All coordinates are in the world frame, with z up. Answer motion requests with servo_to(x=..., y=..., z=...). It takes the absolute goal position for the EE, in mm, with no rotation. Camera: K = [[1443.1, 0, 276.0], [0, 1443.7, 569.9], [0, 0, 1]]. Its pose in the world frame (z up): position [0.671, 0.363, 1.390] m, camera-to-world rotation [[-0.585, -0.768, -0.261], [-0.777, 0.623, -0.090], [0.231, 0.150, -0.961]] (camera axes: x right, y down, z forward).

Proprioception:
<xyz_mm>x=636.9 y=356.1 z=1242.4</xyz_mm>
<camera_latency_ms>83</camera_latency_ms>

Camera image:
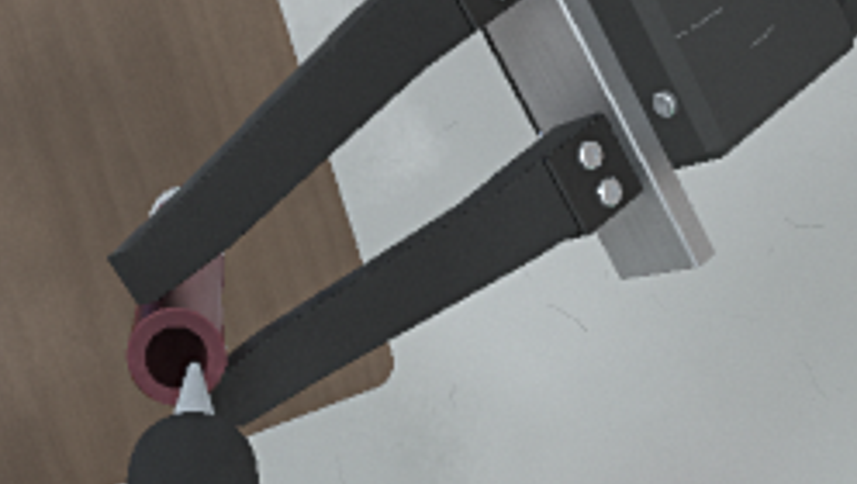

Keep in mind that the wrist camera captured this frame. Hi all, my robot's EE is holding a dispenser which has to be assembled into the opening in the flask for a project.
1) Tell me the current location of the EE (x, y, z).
x=636.9 y=356.1 z=1242.4
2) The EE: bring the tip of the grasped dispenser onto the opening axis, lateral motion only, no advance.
servo_to(x=639.0, y=358.2, z=1241.9)
